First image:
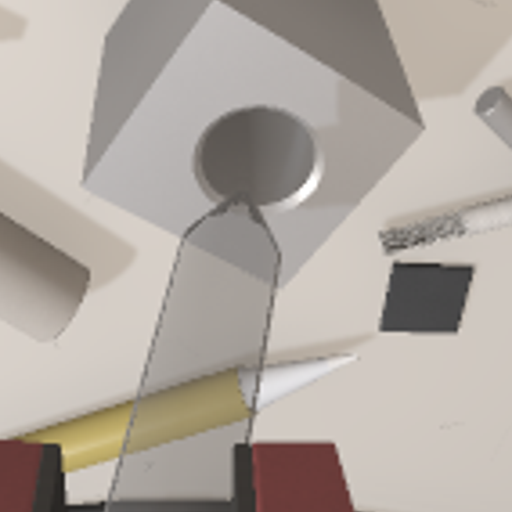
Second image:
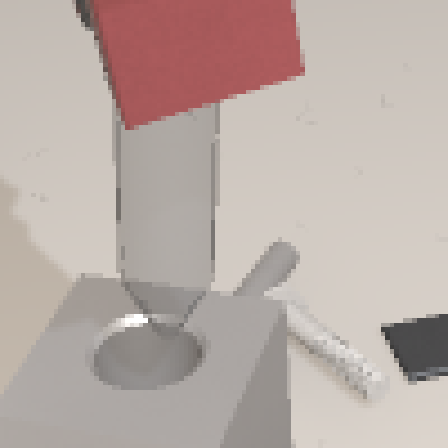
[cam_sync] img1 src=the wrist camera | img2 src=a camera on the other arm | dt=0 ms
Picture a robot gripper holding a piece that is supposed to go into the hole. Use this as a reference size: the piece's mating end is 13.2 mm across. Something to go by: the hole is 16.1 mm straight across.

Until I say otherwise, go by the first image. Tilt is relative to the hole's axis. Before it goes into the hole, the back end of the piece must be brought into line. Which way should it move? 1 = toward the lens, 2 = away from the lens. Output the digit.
1

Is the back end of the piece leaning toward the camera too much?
No

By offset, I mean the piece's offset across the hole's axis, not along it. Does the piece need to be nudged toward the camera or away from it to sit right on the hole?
Toward it

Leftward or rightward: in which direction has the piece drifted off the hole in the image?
Leftward

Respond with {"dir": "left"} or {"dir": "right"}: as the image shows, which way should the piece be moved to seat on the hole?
{"dir": "right"}

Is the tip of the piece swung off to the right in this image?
Yes.

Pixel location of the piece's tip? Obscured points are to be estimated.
[242, 200]

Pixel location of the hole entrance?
[258, 162]

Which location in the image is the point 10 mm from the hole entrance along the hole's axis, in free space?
[262, 203]

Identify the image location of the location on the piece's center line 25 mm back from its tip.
[213, 325]

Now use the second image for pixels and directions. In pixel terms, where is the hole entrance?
[146, 350]

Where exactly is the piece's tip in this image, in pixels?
[167, 329]

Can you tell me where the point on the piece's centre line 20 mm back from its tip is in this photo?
[166, 228]

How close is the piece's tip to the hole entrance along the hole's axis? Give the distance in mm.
4.7 mm

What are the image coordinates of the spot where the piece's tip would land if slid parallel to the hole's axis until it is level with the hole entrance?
[170, 355]

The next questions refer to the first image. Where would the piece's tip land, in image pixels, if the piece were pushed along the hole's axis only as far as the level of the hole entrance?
[240, 181]

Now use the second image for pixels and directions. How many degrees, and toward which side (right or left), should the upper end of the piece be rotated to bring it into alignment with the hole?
4° to the left
